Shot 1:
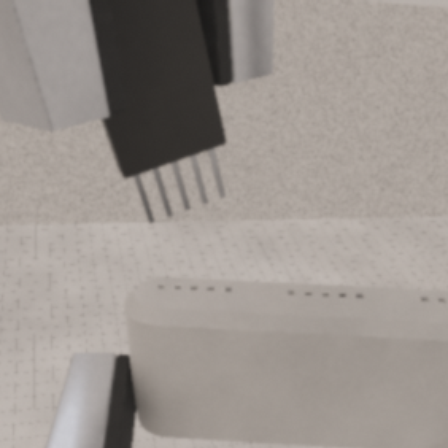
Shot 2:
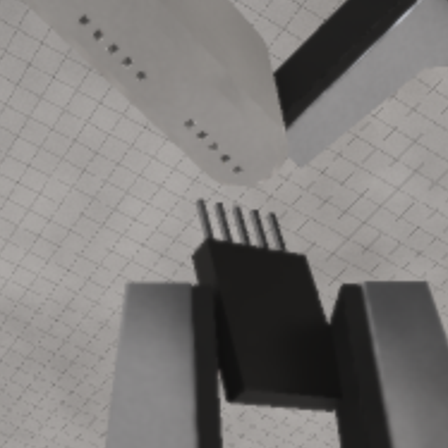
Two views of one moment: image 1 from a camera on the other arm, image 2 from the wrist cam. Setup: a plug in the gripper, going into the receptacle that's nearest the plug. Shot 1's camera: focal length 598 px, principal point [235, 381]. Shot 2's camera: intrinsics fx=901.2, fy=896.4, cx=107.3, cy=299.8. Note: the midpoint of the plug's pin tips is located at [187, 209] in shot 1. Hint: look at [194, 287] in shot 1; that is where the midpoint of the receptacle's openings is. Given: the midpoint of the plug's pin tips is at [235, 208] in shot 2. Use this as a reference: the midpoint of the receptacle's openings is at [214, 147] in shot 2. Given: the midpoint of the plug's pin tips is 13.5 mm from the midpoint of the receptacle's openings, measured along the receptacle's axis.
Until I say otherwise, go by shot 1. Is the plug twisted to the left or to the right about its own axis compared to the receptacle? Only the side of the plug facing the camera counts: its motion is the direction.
right
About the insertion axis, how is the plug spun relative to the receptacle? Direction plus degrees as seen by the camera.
CCW 24°
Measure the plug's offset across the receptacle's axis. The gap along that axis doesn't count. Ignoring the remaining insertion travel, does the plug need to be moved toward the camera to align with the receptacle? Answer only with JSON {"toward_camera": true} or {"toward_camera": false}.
{"toward_camera": false}
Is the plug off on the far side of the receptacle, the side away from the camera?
No
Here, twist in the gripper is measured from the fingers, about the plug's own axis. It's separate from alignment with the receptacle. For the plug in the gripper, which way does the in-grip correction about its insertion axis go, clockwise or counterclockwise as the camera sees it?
counterclockwise
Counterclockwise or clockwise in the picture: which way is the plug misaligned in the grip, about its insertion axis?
clockwise
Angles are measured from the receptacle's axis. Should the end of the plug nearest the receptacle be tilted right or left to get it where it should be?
left
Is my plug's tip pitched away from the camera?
No.
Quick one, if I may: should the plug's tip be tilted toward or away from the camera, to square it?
Away
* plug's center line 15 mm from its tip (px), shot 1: [153, 91]
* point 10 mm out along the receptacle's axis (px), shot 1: [192, 226]
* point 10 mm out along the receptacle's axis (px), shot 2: [219, 196]
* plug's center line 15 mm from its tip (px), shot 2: [265, 310]
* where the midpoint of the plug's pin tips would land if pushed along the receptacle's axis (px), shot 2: [226, 141]
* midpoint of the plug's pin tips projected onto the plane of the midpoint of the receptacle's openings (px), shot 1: [190, 294]
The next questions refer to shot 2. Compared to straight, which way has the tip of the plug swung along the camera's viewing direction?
Toward the camera
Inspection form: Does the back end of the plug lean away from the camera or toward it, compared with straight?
The back end leans 12° away from the camera.
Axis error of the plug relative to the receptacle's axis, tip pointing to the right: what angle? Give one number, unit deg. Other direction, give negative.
-6
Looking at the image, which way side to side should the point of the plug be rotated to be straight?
Right
